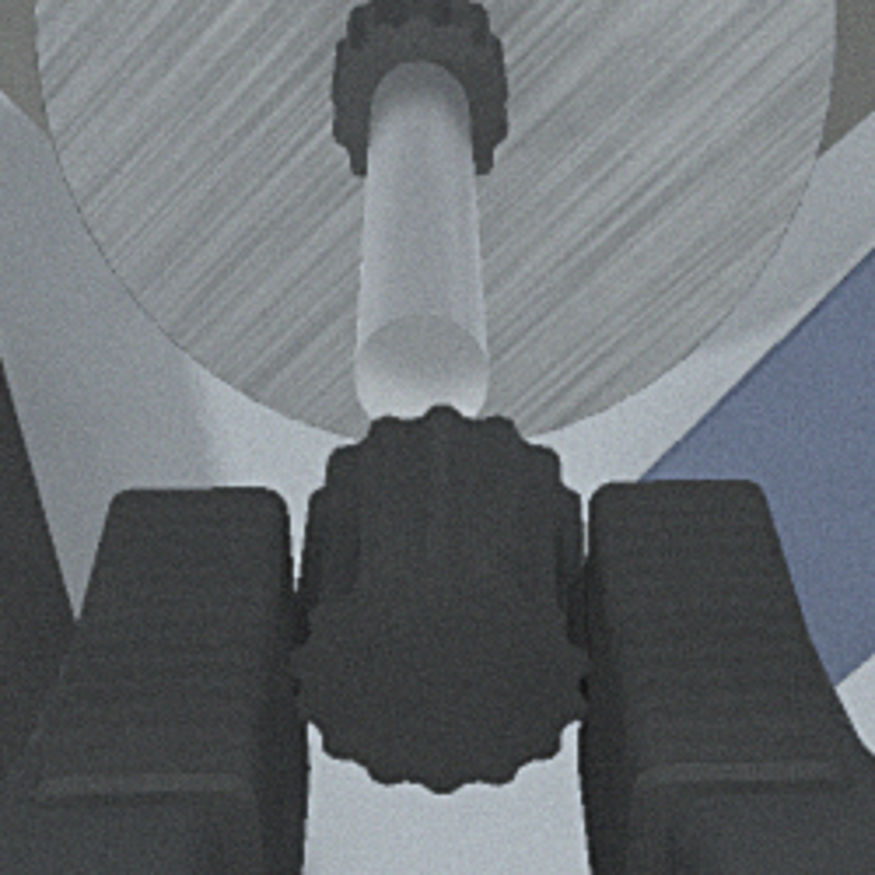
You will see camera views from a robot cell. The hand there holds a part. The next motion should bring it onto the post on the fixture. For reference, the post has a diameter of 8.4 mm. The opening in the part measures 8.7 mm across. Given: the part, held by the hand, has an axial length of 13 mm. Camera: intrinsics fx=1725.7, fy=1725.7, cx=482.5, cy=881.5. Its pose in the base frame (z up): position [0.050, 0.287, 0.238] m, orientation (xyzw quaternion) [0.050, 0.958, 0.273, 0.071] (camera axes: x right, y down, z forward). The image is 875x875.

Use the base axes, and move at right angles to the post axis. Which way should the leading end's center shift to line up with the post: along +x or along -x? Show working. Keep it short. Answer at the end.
Move right ≈ -1.3 mm, along [-0.98, 0.13, -0.14]
Move to the far side ≈ -0.9 mm, along [0.15, 0.98, -0.15]
x: -1.3 × -0.98 + -0.9 × 0.15 = 1.1 mm
Answer: +x

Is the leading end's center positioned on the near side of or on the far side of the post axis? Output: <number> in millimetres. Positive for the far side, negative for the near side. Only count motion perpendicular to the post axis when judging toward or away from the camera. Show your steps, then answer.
Leading end at (445, 525), post at (421, 378)
Gap along the axis ≈ 16.8 mm
Pushed straight on, it lands at (442, 392)
Its miss has a component of 14.1 px to the far side
Scale that way ≈ 15.07 px/mm
Offset = 14.1 / 15.07 = 0.9 mm
Answer: 0.9

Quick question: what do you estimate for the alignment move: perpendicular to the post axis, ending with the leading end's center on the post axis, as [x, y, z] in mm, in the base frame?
[1.1, -1.1, 0.3]

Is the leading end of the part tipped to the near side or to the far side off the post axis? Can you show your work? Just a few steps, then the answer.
If it were straight, the part would be seen about 29° from end-on
It's seen about 36° from end-on
Its tail end leans 36 - 29 = 7° to the far side, so its leading end points to the near side
Answer: near side

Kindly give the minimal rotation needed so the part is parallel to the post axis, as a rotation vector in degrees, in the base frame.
[6, -3, 1]

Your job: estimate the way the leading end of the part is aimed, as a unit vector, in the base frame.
[0.06, -0.27, -0.96]
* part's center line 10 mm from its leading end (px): (441, 641)
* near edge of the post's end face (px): (420, 313)
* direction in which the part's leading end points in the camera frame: [0.01, -0.74, 0.68]
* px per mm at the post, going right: 16.0
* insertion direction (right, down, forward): [-0.03, -0.66, 0.75]
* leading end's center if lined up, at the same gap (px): (422, 511)
